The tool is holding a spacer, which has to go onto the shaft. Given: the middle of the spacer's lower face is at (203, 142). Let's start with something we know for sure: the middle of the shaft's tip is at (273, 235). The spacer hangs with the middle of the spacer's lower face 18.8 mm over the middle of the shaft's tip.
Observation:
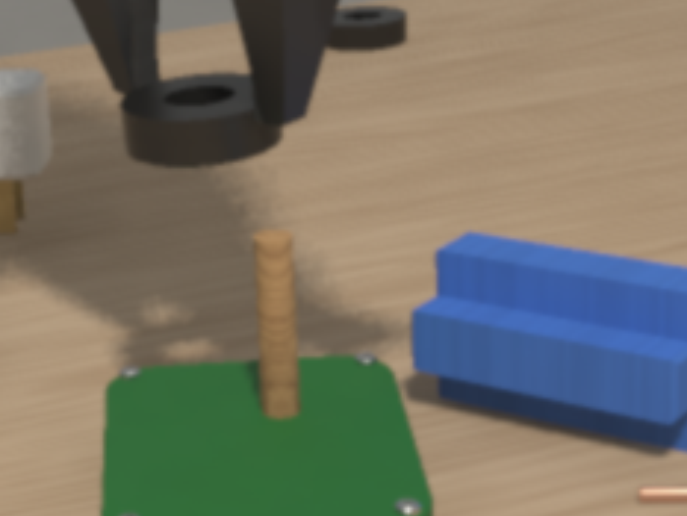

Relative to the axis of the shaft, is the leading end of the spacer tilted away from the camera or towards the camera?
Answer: away
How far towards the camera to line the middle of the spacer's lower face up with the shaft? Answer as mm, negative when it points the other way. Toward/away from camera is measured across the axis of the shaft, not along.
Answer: +6.8
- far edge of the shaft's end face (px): (272, 229)
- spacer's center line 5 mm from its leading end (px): (201, 119)
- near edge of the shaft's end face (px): (273, 241)
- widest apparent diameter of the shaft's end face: 39 px
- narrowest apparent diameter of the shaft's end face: 12 px
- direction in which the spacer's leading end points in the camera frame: [0.11, 0.93, 0.36]
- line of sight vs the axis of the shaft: 71 deg
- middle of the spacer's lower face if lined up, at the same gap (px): (268, 147)
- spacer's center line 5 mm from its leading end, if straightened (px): (202, 118)
